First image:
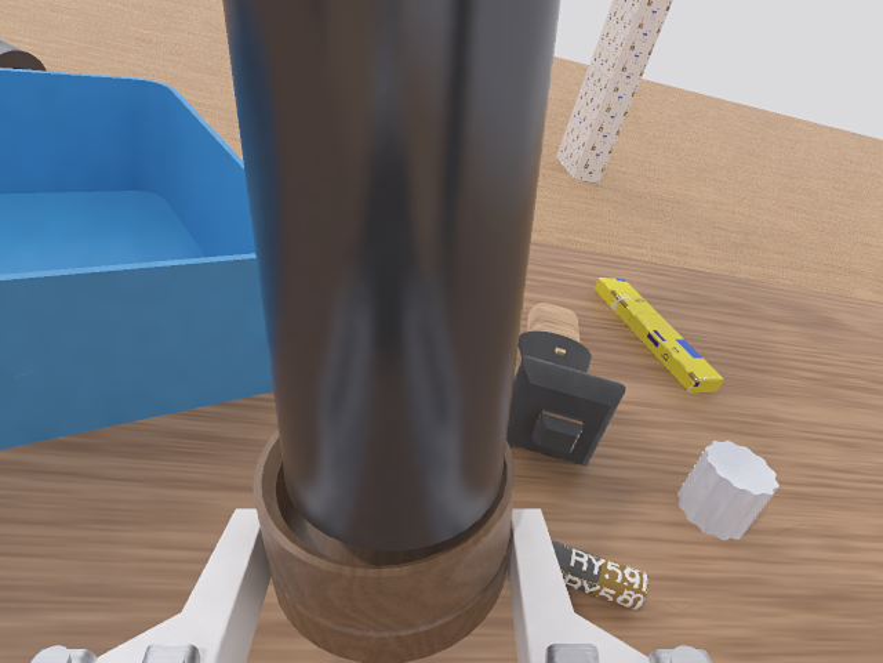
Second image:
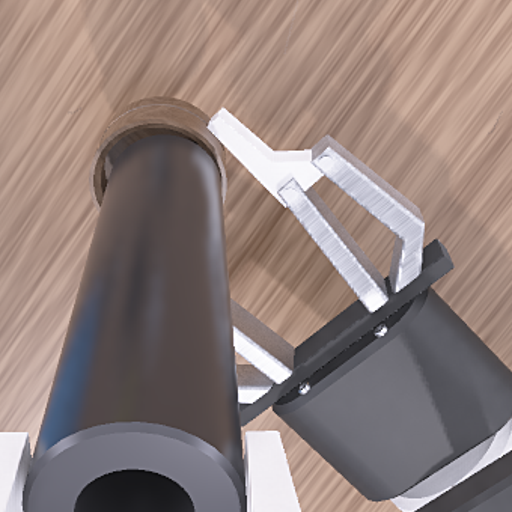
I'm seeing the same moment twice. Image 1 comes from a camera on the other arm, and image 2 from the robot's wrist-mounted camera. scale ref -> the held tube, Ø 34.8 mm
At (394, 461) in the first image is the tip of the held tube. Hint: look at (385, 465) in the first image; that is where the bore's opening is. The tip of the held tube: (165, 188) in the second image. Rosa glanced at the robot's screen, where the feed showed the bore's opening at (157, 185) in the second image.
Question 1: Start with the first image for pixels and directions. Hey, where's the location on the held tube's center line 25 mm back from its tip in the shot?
(394, 334)
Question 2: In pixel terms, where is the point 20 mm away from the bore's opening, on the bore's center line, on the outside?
(379, 370)
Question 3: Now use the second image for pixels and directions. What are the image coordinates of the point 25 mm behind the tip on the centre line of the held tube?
(161, 223)
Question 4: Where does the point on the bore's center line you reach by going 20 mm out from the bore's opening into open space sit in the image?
(153, 213)
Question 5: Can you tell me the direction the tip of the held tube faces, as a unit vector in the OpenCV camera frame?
[-0.02, -0.46, 0.89]
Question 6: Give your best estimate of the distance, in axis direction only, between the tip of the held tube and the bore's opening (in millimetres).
2.7
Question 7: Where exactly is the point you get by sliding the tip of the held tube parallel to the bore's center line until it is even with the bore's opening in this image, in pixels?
(165, 185)
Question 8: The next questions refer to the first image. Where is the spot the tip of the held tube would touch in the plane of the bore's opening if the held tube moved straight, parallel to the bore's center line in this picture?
(395, 473)
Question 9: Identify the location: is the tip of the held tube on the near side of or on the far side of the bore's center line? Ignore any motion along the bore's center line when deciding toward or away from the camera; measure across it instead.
Near side
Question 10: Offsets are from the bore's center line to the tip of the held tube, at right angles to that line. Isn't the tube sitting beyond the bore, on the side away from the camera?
No
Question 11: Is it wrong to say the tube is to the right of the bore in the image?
No
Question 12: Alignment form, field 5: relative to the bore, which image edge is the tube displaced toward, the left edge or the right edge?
Right edge
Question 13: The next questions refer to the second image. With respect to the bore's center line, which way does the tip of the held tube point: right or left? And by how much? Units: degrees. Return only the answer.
1 degree left
